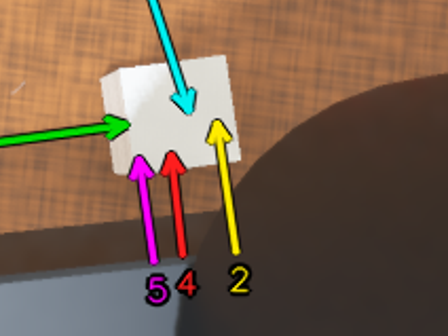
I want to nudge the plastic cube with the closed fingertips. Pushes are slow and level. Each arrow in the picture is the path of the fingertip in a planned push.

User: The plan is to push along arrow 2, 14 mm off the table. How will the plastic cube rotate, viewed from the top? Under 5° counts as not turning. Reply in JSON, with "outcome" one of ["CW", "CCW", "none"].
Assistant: {"outcome": "CCW"}
